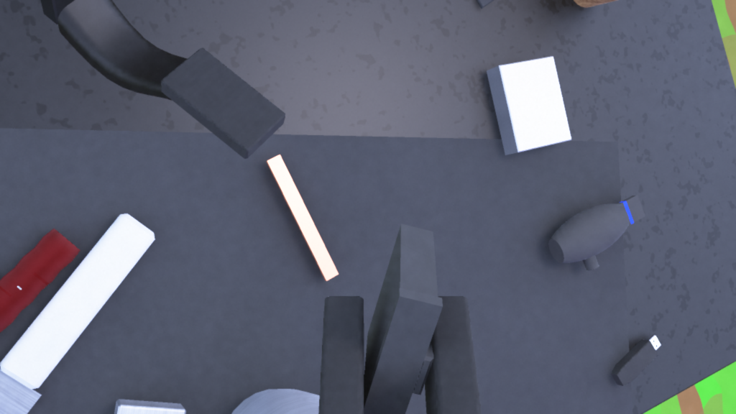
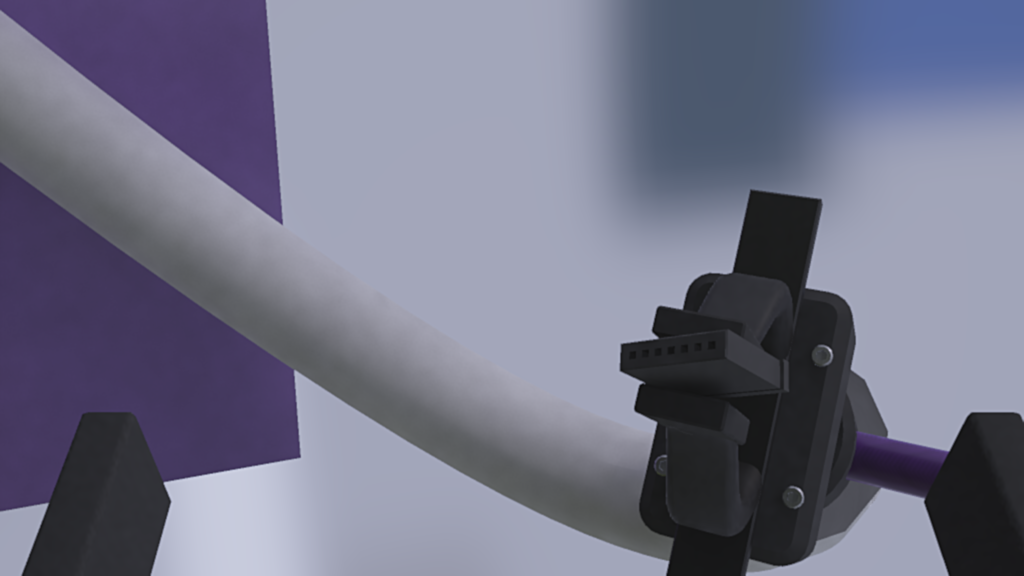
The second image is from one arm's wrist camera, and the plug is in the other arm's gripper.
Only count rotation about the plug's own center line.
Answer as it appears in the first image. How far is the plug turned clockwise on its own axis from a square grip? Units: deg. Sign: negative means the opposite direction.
14
